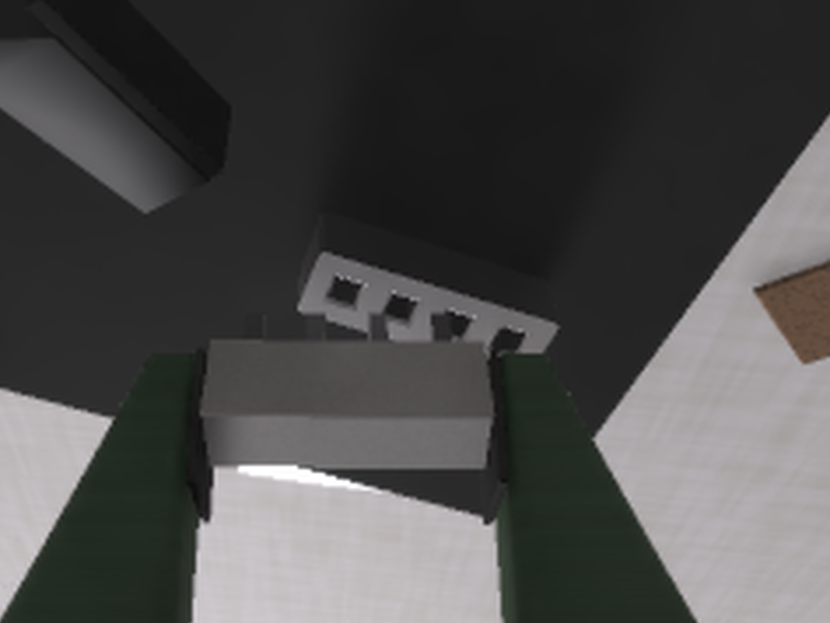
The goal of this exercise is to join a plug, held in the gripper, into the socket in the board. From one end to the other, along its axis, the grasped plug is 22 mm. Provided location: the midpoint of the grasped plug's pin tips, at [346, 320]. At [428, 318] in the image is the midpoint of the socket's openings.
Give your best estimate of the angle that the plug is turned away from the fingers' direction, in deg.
20
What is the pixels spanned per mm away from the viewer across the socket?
5.9
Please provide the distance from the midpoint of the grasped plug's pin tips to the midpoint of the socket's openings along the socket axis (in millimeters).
4.9
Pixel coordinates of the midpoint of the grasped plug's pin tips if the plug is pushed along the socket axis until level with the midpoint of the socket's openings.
[347, 298]
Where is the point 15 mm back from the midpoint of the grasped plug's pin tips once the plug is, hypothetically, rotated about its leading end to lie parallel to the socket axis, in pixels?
[344, 396]
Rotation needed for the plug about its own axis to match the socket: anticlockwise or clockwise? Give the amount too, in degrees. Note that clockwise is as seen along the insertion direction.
20 deg clockwise
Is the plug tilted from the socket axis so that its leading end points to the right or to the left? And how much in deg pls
1 deg left
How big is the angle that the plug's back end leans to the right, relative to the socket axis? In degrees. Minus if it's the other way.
1
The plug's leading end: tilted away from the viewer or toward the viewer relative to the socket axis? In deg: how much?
2 deg toward
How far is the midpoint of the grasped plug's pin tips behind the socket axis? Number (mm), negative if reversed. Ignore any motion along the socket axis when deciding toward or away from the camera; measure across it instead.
-3.7
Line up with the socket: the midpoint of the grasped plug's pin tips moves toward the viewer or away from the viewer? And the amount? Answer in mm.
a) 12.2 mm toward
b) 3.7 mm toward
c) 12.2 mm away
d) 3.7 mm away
d
